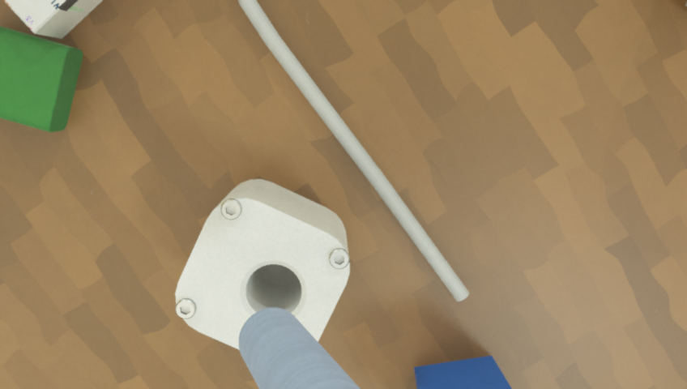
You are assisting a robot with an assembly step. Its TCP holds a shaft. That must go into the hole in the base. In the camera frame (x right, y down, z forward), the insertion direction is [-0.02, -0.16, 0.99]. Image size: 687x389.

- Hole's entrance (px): (273,292)
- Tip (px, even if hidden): (270,338)
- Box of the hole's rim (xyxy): [245, 265, 301, 319]
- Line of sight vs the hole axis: 18°
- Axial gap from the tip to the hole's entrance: 4.66 cm
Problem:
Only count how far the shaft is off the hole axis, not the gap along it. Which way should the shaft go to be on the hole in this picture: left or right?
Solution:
left
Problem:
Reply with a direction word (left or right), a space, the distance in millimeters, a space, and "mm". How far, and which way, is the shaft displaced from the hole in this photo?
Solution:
right 2.1 mm
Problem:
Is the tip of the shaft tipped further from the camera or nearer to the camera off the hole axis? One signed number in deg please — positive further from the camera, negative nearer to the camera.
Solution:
+6
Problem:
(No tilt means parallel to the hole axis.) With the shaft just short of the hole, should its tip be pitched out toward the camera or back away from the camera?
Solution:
Out toward the camera
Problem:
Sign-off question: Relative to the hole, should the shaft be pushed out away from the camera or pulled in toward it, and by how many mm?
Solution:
Out away from the camera, 3.8 mm
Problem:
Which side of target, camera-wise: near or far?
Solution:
Near.
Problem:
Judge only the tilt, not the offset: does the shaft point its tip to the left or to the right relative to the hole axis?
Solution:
Left
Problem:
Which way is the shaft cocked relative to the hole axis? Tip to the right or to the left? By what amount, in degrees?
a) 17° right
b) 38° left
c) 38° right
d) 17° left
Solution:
d
